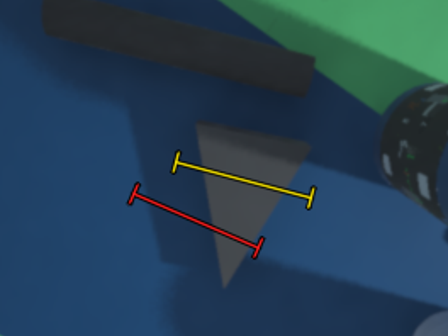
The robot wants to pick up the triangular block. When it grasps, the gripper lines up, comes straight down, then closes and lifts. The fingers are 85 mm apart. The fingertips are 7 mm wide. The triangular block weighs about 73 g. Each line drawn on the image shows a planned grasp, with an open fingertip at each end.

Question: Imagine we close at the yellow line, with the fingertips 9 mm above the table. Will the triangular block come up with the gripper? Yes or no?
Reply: Yes
